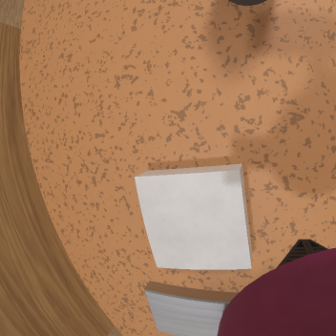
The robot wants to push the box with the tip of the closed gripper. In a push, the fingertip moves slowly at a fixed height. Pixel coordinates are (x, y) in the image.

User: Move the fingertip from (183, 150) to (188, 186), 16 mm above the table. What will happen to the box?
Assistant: It slides along with almost no turn.
